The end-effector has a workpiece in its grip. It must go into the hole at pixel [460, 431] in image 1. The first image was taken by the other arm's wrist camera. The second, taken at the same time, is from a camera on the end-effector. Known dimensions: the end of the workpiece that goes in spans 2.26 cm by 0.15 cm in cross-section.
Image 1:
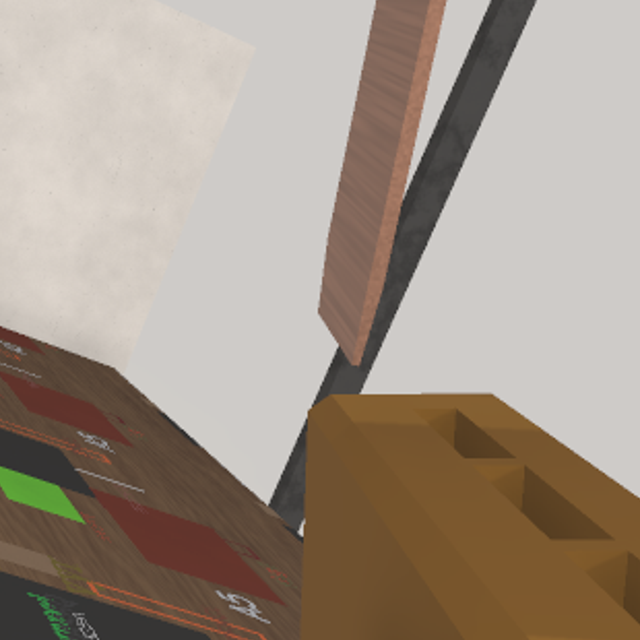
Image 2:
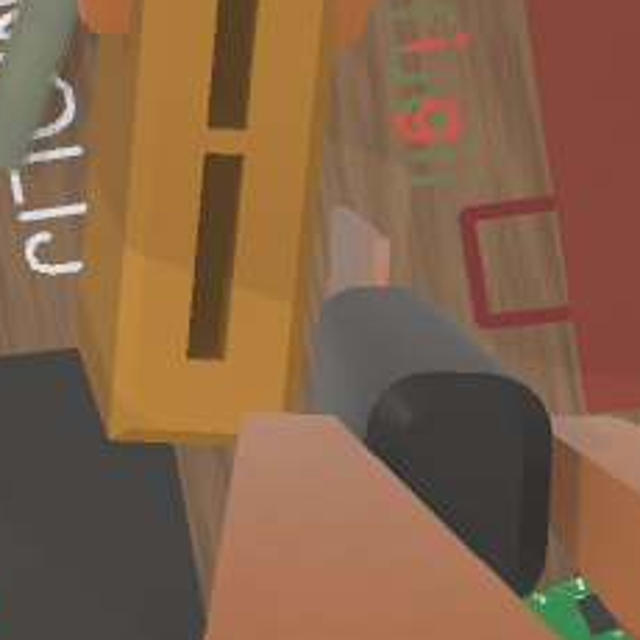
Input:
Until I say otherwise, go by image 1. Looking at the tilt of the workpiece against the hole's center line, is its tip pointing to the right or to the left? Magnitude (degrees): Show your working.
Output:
Tip at (337, 337)
30 mm back along its center line: (402, 31)
If it were straight, that would be at (349, 27)
The difference has a component of 54.0 px to the right
At about 10.57 px/mm, that's 54.0 / 10.57 = 5.1 mm
Its back end leans asin(5.1 / 30) = 10° that way, so its tip points to the left
=> 10° left

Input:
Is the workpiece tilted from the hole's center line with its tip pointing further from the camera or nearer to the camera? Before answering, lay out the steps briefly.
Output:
If it were straight, the workpiece would be seen about 82° from end-on
It's seen about 77° from end-on
Its back end leans 82 - 77 = 5° nearer to the camera, so its tip points further from the camera
=> Further

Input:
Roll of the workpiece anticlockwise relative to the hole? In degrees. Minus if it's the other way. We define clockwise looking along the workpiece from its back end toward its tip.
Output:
+3

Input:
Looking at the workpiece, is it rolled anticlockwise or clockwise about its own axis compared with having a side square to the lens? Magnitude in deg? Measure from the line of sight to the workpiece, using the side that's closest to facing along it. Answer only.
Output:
13° anticlockwise

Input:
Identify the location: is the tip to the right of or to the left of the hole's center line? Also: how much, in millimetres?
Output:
12.9 mm left

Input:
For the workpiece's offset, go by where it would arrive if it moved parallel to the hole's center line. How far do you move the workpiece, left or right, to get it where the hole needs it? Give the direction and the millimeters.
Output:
12.9 mm right
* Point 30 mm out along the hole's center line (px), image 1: (478, 128)
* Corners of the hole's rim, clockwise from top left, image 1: (411, 408), (456, 408), (516, 458), (464, 458)
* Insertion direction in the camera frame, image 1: [0.00, 0.96, 0.28]
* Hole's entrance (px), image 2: (215, 258)
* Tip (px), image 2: (331, 296)
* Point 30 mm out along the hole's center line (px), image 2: (255, 315)
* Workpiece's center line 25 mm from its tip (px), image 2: (346, 320)
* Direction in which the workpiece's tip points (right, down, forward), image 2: [0.13, -0.10, 0.99]
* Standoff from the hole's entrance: 9.4 mm
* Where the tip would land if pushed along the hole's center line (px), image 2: (315, 279)
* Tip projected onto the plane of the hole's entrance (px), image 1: (333, 428)

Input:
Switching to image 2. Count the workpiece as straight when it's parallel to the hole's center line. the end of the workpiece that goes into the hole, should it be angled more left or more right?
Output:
left

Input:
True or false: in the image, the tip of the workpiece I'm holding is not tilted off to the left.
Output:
True
